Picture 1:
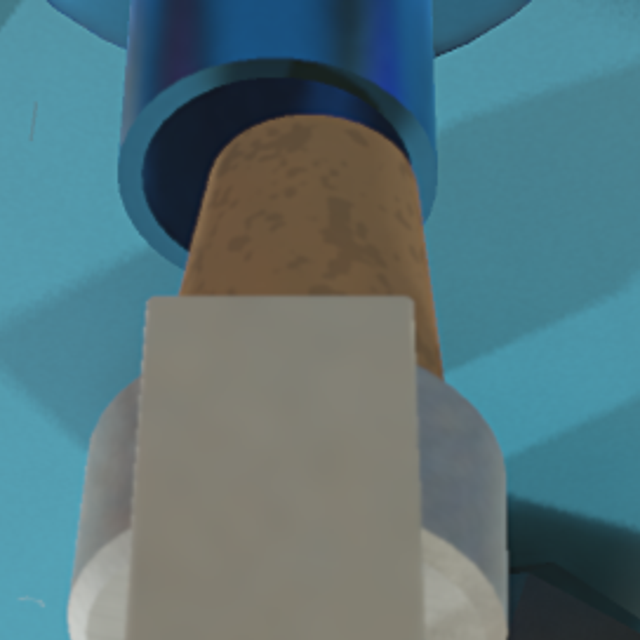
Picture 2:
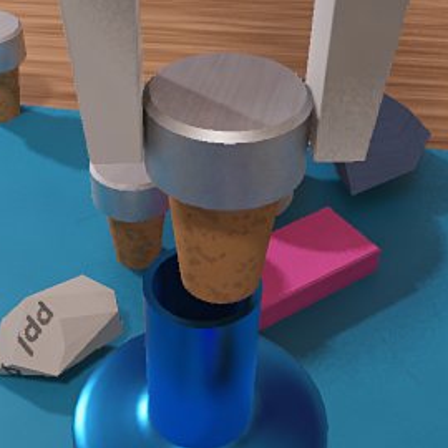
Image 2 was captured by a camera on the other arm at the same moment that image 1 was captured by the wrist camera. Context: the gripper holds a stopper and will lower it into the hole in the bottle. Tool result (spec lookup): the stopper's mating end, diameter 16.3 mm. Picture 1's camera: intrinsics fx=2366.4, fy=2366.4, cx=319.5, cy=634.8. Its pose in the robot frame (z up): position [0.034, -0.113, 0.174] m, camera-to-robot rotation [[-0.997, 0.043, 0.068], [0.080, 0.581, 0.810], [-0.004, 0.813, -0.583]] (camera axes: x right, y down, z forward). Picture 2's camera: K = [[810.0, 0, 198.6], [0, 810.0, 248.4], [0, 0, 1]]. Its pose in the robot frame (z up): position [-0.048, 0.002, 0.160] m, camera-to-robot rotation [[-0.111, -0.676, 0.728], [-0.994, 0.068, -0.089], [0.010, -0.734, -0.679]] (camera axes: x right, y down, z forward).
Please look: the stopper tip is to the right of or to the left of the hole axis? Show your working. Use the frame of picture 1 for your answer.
Tip at (313, 194), hole at (277, 182)
Gap along the axis ≈ 4.0 mm
Pushed straight in, it lands at (313, 149)
Its miss has a component of 35.6 px right
Scale that way ≈ 16.25 px/mm
Offset = 35.6 / 16.25 = 2.2 mm
Final answer: Right

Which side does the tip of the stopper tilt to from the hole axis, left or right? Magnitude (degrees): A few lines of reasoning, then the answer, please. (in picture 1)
Tip at (313, 194)
10 mm back along its center line: (306, 316)
If it were straight, that would be at (312, 316)
The difference has a component of 6.3 px left
At about 17.35 px/mm, that's 6.3 / 17.35 = 0.4 mm
Its rear end leans asin(0.4 / 10) = 2° that way, so its tip points right
Final answer: 2° right

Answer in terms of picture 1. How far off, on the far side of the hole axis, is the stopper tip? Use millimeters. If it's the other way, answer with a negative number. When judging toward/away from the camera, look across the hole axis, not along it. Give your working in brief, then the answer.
Picture 1: tip at (313, 194), hole at (277, 182)
Picture 2: tip at (220, 275), hole at (202, 283)
Let g be the gap along the axis, d the offset away from picture 1's camera, and s the offset to the right in picture 1
s ≈ 2.2 mm
In picture 1 it looks 0.7 mm out along the axis: 0.69 g + 0.72 d - 0.01 s = 0.7
In picture 2 it looks 2.9 mm across the axis (right is positive): -1.0 d + 0.03 s = 2.9
Solving: g = 4.0 mm, d = -2.8 mm
Final answer: -2.8

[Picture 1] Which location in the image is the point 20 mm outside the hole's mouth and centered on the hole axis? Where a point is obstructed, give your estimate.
(272, 427)

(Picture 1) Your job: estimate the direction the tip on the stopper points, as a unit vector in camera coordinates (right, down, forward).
[0.04, -0.81, 0.58]

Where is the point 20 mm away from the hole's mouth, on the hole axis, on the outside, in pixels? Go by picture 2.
(204, 188)

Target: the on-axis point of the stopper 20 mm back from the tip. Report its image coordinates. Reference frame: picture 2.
(224, 173)

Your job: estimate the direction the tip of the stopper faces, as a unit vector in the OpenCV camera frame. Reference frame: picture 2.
[-0.01, 0.76, 0.65]

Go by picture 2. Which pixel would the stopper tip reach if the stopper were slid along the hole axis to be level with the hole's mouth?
(220, 292)
